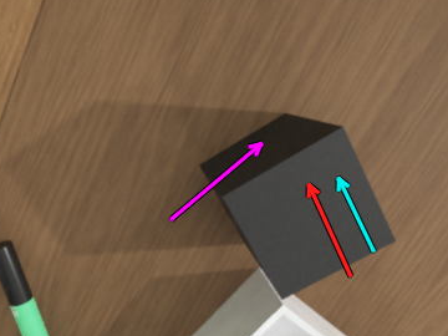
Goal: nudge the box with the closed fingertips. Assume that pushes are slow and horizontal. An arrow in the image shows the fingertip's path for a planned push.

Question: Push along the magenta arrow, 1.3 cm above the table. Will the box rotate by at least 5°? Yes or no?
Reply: Yes
